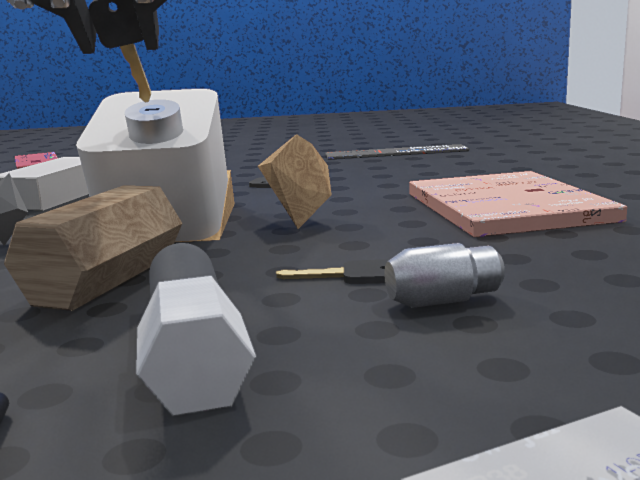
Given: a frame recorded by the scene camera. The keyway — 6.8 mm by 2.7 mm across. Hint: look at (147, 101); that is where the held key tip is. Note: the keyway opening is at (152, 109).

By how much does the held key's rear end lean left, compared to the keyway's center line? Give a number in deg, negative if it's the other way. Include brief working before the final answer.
Tip at (147, 101)
30 mm back along its center line: (124, 39)
If it were straight, that would be at (135, 37)
The difference has a component of 10.7 px left
At about 2.3 px/mm, that's 10.7 / 2.3 = 4.7 mm
Its rear end leans asin(4.7 / 30) = 9° that way, so its tip points right
Answer: 9
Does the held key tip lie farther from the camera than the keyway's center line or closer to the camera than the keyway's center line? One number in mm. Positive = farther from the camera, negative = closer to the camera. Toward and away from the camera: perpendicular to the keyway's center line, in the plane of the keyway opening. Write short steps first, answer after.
Tip at (147, 101), keyway at (152, 109)
Gap along the axis ≈ 4.3 mm
Pushed straight in, it lands at (148, 110)
Its miss has a component of 0.2 px closer to the camera
Scale that way ≈ 0.78 px/mm
Offset = 0.2 / 0.78 = 0.3 mm
Answer: -0.3
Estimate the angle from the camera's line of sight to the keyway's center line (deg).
69 deg
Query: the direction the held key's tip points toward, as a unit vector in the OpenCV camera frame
[0.19, 0.82, 0.54]
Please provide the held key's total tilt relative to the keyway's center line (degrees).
9 deg
